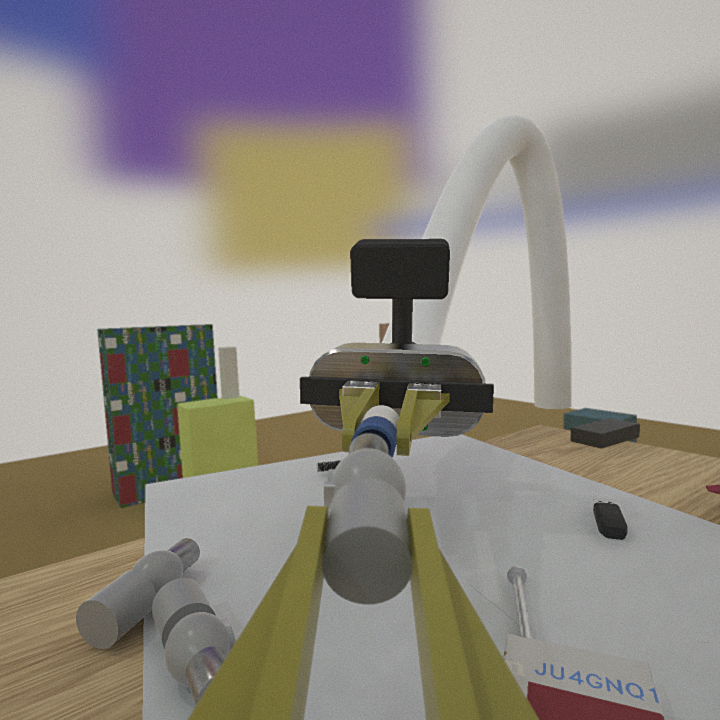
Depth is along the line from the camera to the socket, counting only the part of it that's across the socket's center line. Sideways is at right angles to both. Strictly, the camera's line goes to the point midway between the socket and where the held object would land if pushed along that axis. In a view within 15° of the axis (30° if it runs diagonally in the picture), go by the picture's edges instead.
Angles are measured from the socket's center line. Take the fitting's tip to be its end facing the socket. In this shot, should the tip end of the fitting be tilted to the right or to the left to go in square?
It should be tilted to the right.
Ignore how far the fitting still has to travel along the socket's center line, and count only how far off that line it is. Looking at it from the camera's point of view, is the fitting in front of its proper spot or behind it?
front
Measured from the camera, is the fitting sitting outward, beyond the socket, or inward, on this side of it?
Inward
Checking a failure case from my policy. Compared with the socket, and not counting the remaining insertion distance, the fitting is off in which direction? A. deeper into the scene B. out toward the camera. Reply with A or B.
B
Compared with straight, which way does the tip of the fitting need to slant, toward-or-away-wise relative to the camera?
Away from the camera
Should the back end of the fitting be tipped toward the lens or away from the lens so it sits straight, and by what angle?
Toward the lens, 3°
